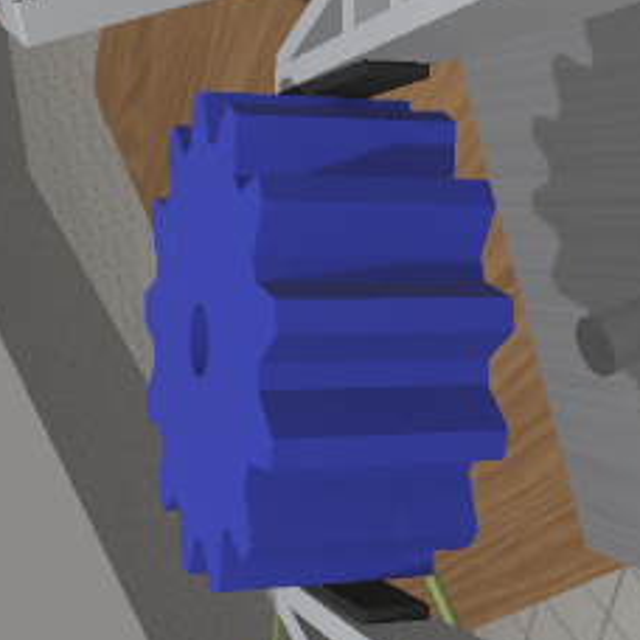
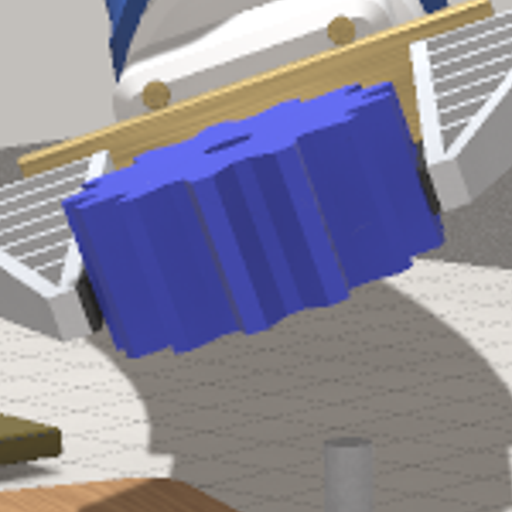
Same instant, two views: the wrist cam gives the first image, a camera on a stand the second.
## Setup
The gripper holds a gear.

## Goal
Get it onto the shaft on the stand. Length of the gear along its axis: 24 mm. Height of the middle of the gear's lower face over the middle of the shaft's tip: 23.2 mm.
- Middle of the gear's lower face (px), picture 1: (403, 337)
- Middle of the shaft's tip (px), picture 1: (594, 347)
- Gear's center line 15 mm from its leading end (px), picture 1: (276, 339)
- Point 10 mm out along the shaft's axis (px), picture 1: (524, 375)
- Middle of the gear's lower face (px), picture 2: (282, 291)
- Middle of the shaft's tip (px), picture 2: (347, 442)
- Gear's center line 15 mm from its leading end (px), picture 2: (248, 198)
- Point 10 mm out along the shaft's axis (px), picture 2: (346, 377)
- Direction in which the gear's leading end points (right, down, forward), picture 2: [0.32, 0.91, 0.25]
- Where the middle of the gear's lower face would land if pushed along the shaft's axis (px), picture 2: (286, 443)
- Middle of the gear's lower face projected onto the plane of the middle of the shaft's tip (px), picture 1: (573, 272)

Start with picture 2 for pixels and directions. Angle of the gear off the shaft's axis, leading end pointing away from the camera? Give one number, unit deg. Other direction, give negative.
1.0

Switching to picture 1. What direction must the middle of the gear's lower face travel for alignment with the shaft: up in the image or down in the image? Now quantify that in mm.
9.0 mm down

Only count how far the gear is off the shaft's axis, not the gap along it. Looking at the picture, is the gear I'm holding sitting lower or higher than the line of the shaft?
higher

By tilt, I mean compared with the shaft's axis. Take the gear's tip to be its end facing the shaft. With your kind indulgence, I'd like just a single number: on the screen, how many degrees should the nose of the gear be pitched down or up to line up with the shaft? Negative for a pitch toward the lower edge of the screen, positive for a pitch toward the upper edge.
+18.1°

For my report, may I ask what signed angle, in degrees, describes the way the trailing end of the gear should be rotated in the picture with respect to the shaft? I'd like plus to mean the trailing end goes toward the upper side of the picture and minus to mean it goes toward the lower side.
-18.1°
